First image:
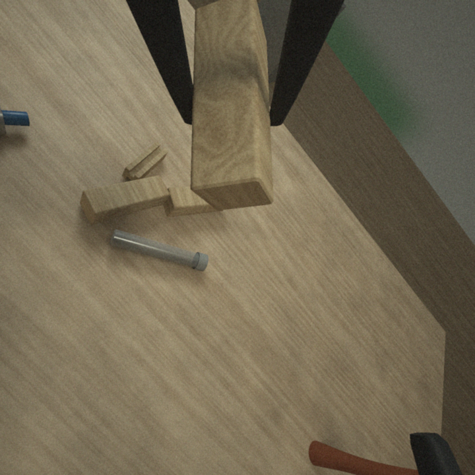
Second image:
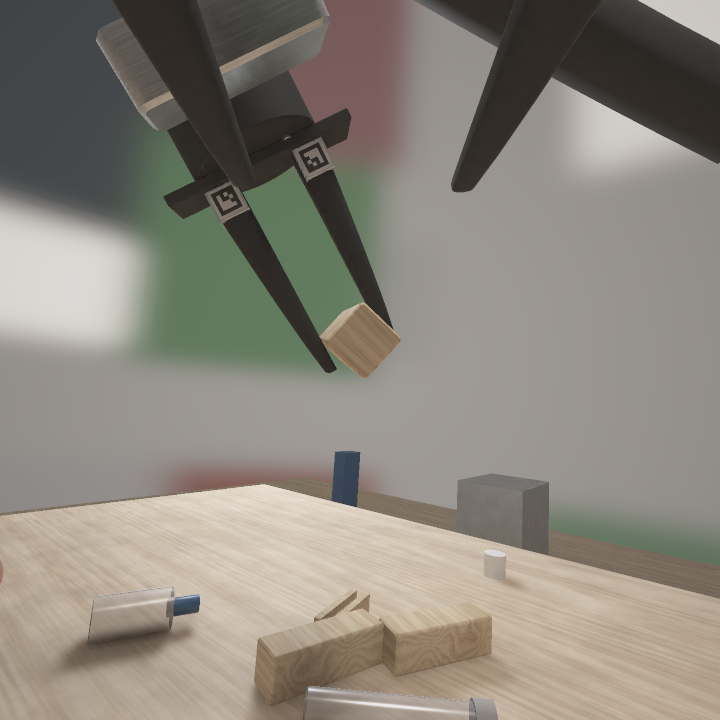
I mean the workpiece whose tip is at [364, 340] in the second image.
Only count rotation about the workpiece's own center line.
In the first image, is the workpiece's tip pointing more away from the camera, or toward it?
toward
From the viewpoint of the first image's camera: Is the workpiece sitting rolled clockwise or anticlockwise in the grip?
anticlockwise
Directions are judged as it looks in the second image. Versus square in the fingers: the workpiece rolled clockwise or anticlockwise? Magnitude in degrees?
19.3° anticlockwise
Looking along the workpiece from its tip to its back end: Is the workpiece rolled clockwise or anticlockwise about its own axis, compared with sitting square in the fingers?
anticlockwise
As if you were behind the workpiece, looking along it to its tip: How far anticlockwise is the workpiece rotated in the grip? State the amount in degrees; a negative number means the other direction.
-19.3
